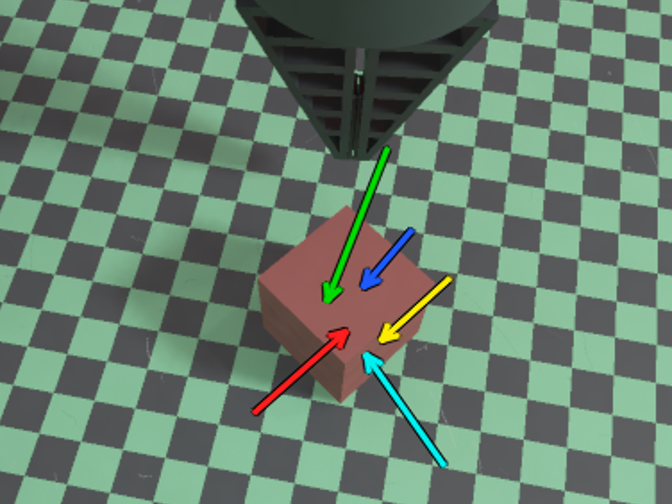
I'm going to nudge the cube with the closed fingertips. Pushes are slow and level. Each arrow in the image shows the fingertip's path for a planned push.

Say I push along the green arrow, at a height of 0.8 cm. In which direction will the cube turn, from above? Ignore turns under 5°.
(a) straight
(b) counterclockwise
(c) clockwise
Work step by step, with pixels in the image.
The push goes from [387, 149] to [327, 300].
In the image, it goes mostly down.
The center of mass is at [343, 307]. Projected to the push's height, it's at [342, 319].
The push's line passes left of the center of mass.
Pushing down, left of the center of mass, turns it counterclockwise.
Answer: b
